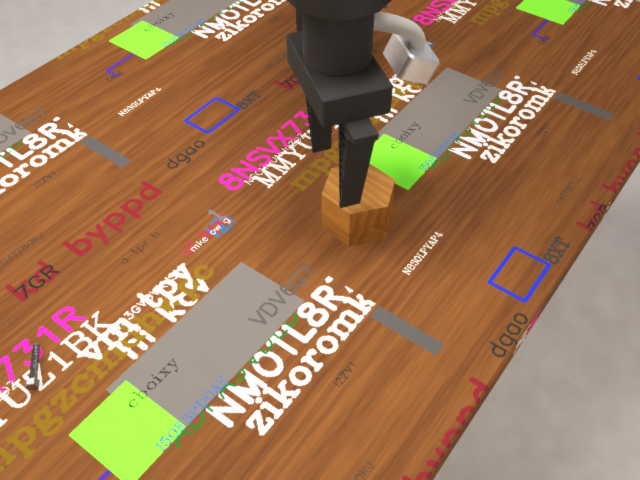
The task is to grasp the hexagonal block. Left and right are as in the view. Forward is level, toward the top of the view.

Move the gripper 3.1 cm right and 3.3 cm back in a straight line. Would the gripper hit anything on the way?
No
